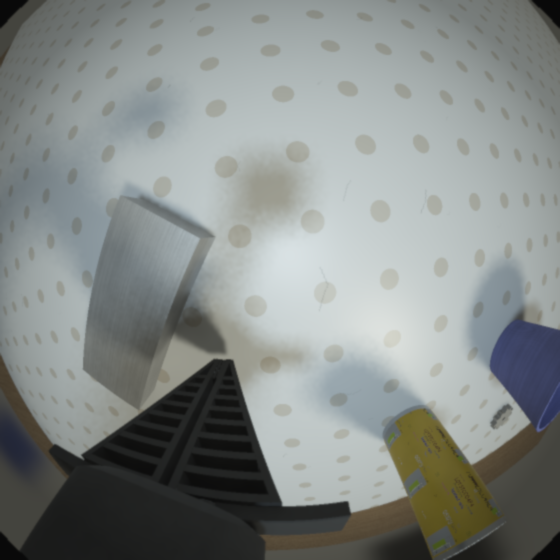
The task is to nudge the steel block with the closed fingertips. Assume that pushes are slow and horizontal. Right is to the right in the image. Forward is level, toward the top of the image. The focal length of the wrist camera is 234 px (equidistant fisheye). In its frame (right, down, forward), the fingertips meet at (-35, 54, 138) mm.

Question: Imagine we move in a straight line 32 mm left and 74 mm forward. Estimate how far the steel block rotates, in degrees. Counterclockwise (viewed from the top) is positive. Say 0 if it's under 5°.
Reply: 25

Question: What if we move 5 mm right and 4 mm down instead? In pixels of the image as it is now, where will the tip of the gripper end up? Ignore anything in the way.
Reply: (232, 362)

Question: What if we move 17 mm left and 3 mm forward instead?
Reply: (198, 359)
